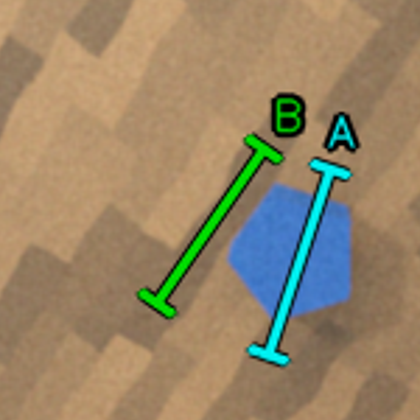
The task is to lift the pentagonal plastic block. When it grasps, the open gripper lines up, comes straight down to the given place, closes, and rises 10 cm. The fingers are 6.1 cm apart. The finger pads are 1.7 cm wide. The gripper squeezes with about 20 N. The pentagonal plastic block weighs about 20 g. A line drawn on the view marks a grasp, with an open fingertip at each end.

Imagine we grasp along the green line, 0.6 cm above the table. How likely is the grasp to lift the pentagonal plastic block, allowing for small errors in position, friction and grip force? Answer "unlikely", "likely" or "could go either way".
unlikely
